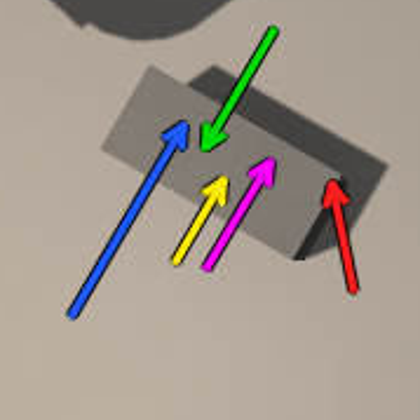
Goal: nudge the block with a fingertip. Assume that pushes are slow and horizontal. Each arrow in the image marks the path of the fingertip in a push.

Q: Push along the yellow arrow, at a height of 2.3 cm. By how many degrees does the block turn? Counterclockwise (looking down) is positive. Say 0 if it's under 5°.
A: 0
